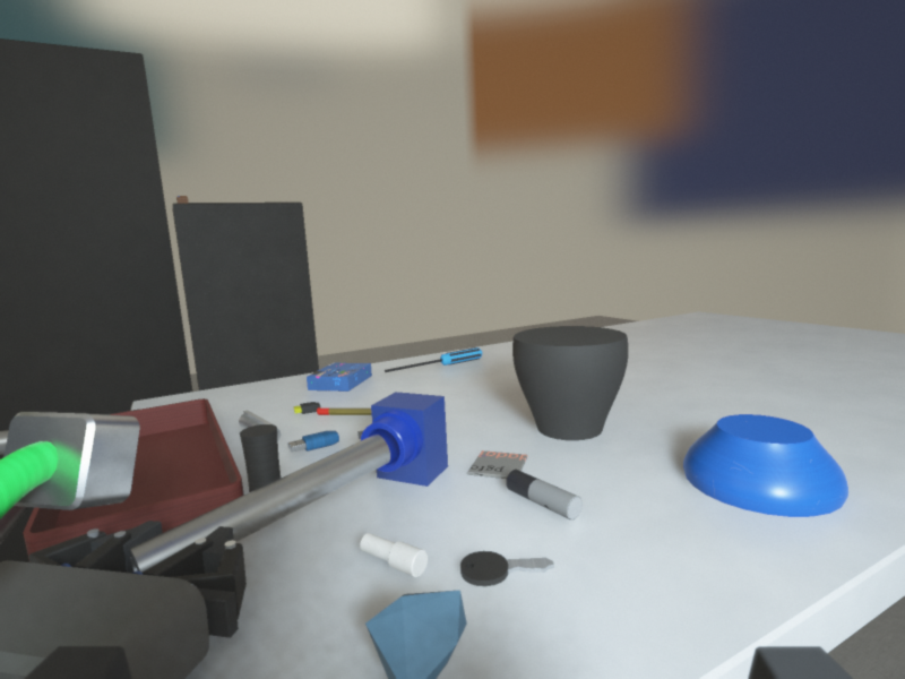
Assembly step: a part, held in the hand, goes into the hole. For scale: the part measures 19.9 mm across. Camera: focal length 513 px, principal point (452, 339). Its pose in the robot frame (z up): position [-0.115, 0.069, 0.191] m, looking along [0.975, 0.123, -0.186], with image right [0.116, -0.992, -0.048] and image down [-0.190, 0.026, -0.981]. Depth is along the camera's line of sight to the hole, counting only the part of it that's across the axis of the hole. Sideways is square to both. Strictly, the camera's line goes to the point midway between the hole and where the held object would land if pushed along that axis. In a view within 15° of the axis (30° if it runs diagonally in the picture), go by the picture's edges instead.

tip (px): (380, 449)
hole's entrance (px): (381, 448)
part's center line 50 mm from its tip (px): (310, 483)
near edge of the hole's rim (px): (394, 439)
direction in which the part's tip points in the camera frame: [0.71, -0.25, 0.66]
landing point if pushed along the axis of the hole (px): (383, 446)
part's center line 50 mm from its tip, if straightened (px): (331, 483)

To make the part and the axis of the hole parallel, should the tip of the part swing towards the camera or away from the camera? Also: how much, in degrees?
away, 20°

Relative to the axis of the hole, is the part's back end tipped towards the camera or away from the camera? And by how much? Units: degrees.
away, 20°

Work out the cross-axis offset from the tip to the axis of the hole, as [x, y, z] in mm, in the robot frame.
[0.4, 1.3, -1.0]

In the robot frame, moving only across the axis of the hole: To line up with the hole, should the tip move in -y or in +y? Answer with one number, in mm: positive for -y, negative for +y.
-1

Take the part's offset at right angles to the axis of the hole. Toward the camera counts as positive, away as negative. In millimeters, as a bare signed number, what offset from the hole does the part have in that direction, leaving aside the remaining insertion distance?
2

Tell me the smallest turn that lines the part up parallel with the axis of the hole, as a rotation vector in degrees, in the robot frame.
[2, 5, 21]
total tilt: 22°
